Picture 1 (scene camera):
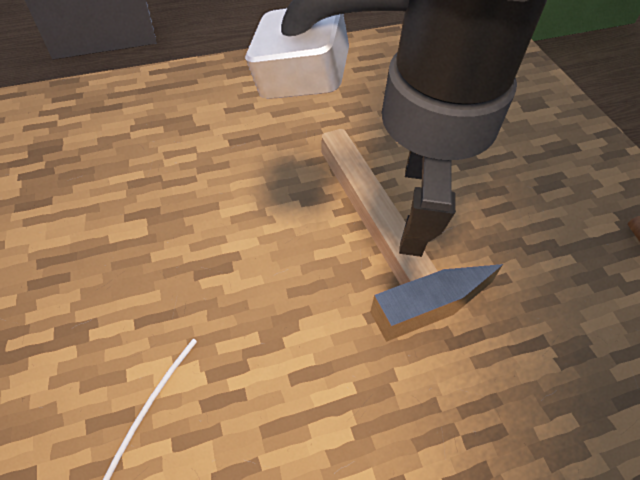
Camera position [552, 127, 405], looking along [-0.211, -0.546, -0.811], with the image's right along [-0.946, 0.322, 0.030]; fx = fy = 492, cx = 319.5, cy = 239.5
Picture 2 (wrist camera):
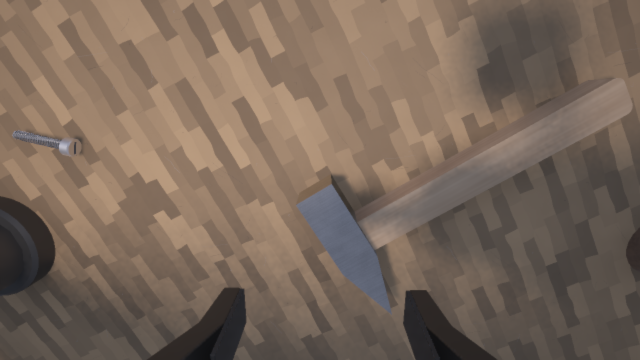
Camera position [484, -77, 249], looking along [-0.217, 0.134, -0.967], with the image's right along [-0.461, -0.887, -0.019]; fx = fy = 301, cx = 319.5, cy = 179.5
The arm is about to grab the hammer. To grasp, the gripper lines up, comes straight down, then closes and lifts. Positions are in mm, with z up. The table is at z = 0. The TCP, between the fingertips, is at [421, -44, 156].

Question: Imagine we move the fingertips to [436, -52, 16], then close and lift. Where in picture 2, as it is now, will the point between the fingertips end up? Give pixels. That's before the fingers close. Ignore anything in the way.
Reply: [325, 171]

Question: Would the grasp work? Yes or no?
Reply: No
